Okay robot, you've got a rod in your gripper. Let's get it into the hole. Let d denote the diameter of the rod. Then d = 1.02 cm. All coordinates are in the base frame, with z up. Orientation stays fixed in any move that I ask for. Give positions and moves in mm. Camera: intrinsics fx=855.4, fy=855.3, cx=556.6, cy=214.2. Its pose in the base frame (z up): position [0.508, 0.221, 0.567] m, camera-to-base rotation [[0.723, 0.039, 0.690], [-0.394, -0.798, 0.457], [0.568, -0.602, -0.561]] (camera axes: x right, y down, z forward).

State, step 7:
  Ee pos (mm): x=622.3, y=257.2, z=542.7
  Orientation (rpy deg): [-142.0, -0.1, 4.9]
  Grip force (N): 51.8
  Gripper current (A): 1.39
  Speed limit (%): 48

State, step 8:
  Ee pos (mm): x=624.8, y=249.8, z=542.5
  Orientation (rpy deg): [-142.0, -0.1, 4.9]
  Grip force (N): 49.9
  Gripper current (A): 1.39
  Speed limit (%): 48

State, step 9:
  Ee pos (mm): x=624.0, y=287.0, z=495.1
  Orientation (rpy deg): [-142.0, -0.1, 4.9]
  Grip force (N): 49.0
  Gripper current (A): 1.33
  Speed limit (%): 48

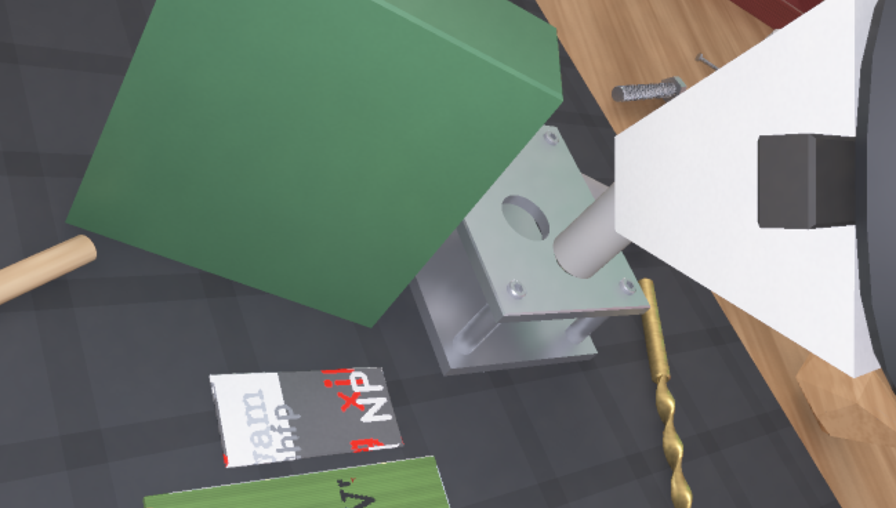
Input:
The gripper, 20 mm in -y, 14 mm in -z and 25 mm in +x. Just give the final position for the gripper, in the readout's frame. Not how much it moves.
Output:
x=649.0, y=267.0, z=481.1

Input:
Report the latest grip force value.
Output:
49.0 N

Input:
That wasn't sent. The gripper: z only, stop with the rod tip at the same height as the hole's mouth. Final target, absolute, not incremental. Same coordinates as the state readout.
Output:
x=624.0, y=287.0, z=477.9

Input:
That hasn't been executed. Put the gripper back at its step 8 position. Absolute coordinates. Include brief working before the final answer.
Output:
Now at x=624.0, y=287.0, z=495.1
Move by x=0.8, y=-37.2, z=47.4
x: 624.0 + 0.8 = 624.8
y: 287.0 - 37.2 = 249.8
z: 495.1 + 47.4 = 542.5
Final answer: x=624.8, y=249.8, z=542.5
